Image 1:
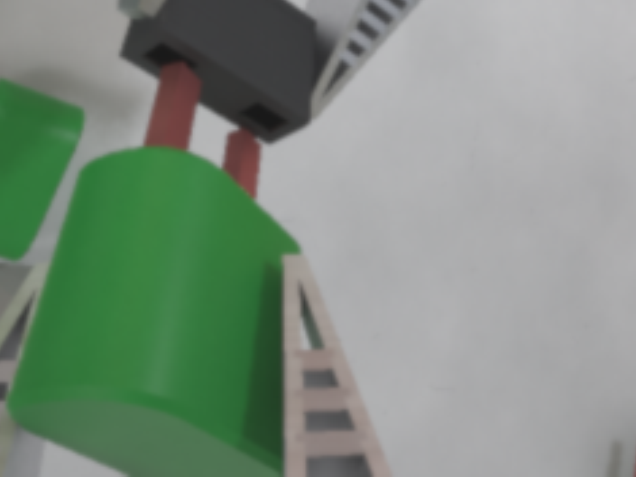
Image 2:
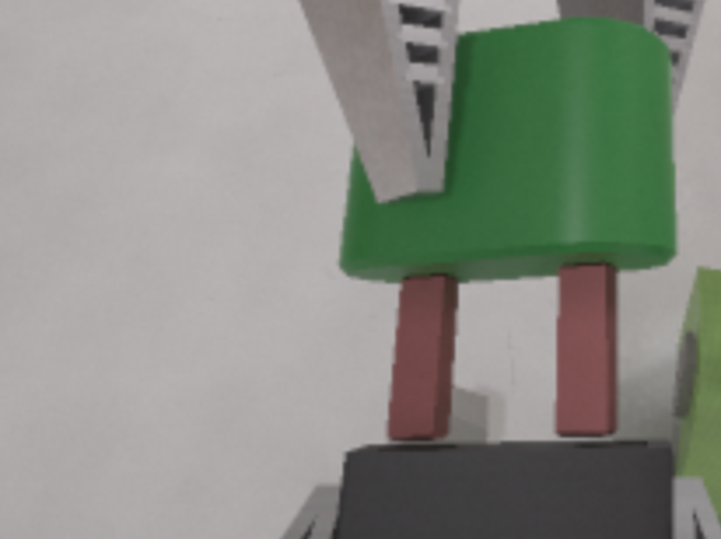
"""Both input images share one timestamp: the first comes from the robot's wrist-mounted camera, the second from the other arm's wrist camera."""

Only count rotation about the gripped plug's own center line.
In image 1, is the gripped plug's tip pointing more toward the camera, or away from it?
Away
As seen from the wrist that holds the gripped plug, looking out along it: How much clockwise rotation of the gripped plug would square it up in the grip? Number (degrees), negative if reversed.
28
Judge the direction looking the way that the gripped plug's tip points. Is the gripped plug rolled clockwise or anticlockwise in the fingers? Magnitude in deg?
28° anticlockwise
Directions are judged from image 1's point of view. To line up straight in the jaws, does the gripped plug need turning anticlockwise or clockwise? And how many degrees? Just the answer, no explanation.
28° clockwise
